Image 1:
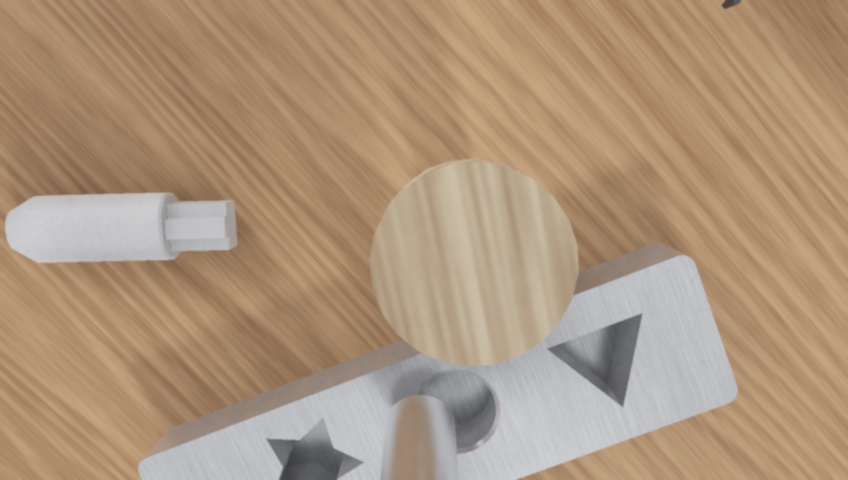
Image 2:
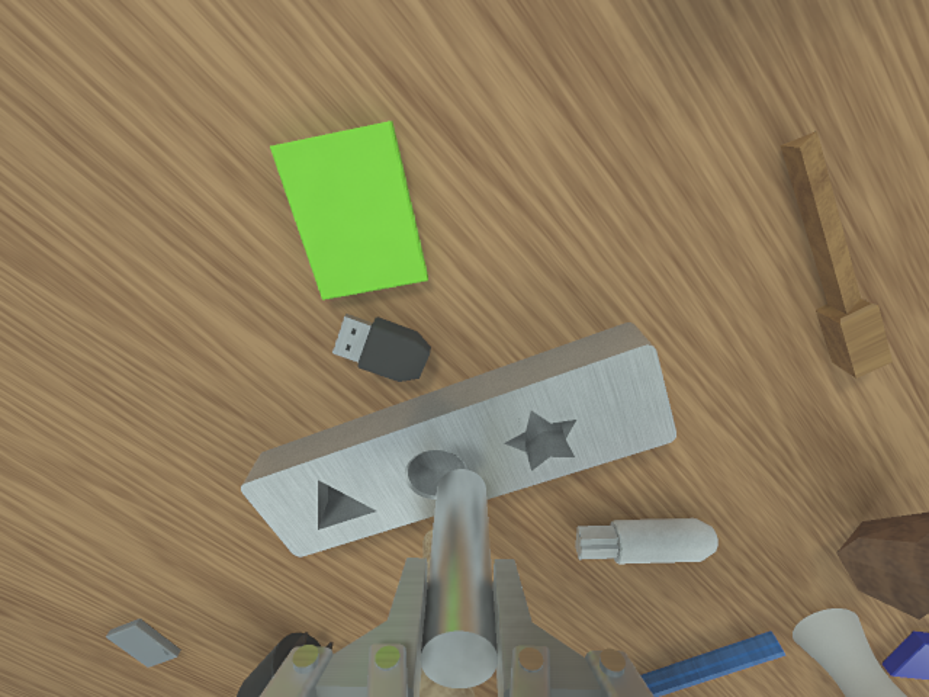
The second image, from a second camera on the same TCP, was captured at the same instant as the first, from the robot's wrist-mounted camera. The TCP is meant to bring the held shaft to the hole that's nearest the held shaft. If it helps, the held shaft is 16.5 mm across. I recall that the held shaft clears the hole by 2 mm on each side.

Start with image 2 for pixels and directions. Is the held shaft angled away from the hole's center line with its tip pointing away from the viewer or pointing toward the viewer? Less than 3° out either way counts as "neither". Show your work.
Tip at [461, 490]
50 mm back along its center line: [459, 620]
If it were straight, that would be at [462, 642]
The difference has a component of 19.3 px toward the viewer
At about 2.66 px/mm, that's 19.3 / 2.66 = 7.3 mm
Its rear end leans asin(7.3 / 50) = 8° that way, so its tip points away from the viewer
So: Away

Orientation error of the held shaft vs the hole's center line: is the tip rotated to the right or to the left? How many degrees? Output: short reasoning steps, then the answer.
Tip at [461, 490]
50 mm back along its center line: [459, 620]
If it were straight, that would be at [462, 642]
The difference has a component of 4.2 px to the left
At about 4.26 px/mm, that's 4.2 / 4.26 = 1.0 mm
Its rear end leans asin(1.0 / 50) = 1° that way, so its tip points to the right
So: 1° right

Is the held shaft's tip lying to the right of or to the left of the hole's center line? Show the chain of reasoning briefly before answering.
Tip at [461, 490], hole at [436, 475]
Gap along the axis ≈ 7.4 mm
Pushed straight in, it lands at [461, 475]
Its miss has a component of 24.5 px to the right
Scale that way ≈ 2.88 px/mm
Offset = 24.5 / 2.88 = 8.5 mm
So: Right

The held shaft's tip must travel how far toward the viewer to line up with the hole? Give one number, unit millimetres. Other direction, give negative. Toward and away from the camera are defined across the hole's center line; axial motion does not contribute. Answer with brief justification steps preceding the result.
Image 2: tip at [461, 490], hole at [436, 475]
Image 1: tip at [420, 425], hole at [455, 412]
Let g be the gap along the axis, d the offset away from image 2's camera, and s the offset to the right in image 2
s ≈ 8.5 mm
In image 2 it looks 4.5 mm out along the axis: 0.67 g + 0.74 d - 0.03 s = 4.5
In image 1 it looks 2.5 mm out along the axis: 0.42 g - 0.9 d - 0.1 s = 2.5
Solving: g = 7.4 mm, d = -0.3 mm
So: -0.3

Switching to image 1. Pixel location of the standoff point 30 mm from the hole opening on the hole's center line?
[459, 475]

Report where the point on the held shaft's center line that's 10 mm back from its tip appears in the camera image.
[419, 451]

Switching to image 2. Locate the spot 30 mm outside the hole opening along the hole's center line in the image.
[432, 547]

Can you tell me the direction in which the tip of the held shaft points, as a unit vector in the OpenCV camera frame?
[0.00, -0.31, 0.95]

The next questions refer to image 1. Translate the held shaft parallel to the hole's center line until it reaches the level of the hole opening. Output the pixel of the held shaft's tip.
[420, 411]
